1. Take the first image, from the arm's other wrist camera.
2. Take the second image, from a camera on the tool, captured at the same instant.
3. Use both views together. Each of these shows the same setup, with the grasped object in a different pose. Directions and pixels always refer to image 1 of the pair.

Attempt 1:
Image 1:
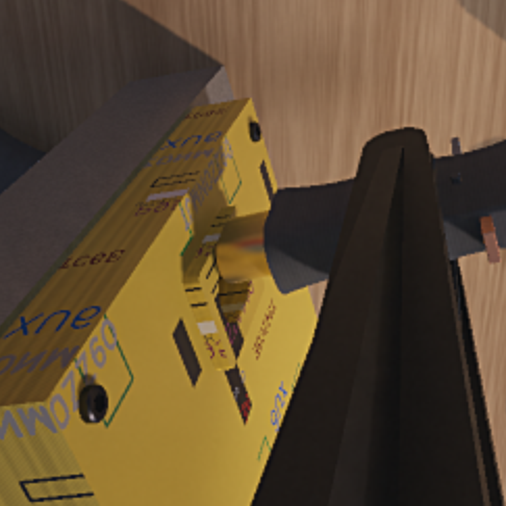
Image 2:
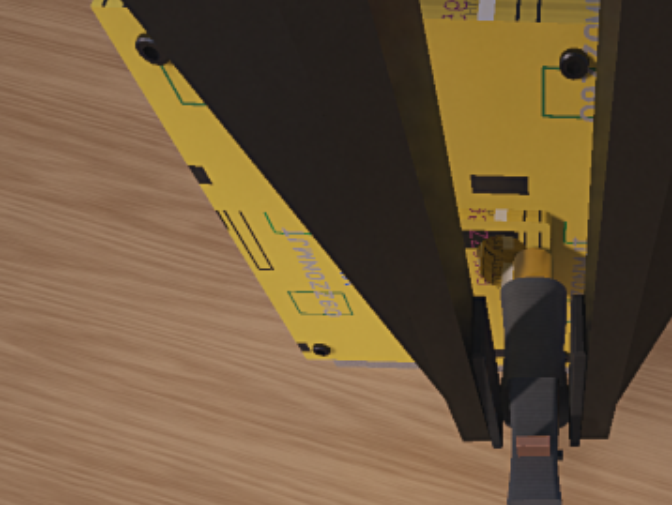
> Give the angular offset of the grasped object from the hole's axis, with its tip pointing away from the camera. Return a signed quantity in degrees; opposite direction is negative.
-1
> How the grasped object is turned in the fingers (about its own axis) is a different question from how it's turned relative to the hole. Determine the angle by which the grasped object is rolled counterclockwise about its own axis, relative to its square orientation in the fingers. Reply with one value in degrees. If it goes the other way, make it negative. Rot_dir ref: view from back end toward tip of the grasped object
0
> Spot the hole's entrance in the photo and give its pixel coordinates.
(235, 282)
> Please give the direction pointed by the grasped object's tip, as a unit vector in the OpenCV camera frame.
[-0.97, 0.21, 0.11]

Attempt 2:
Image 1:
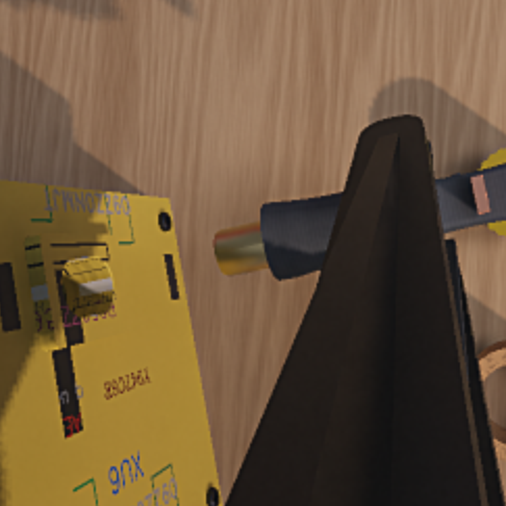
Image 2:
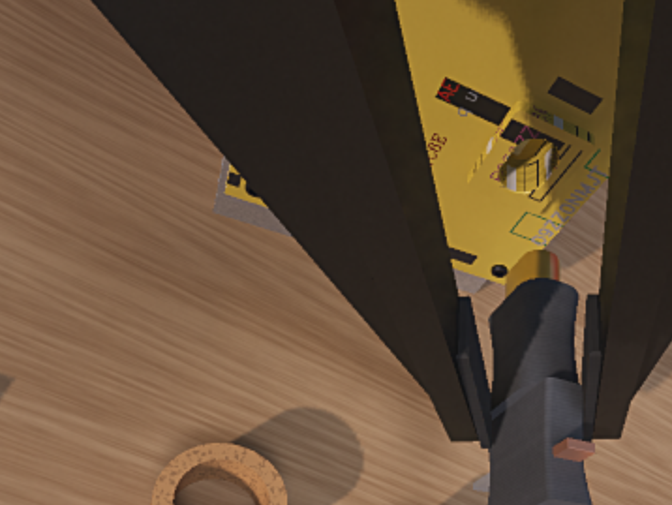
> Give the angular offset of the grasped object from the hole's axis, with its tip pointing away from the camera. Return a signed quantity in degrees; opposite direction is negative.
0
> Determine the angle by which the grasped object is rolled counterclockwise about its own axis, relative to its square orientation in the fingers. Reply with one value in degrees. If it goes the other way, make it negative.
-31
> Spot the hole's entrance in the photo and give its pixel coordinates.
(90, 286)
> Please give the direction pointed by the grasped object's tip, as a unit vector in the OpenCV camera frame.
[-0.97, 0.21, 0.11]

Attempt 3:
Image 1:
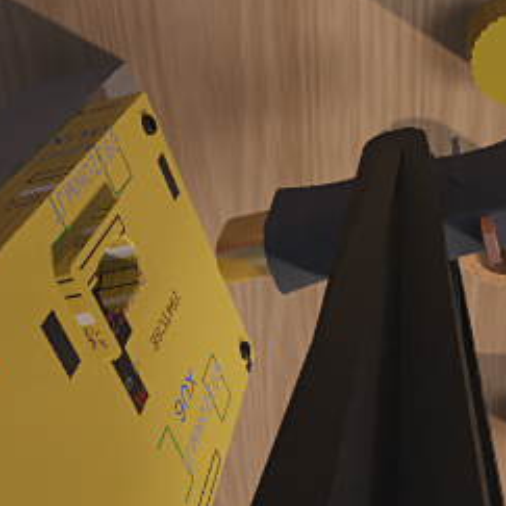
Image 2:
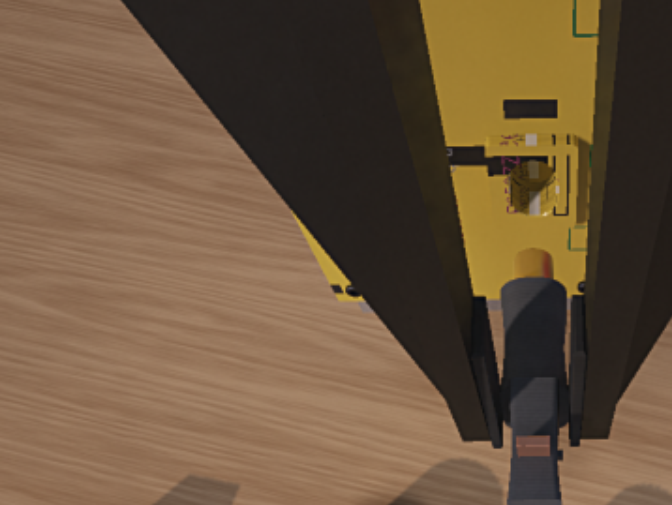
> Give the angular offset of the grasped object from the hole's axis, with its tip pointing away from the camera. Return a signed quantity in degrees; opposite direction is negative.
0
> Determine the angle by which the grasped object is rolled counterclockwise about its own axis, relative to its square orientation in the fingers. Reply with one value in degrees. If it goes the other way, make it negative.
0
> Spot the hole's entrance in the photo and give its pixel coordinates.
(119, 273)
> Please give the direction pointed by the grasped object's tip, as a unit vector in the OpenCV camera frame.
[-0.97, 0.21, 0.11]
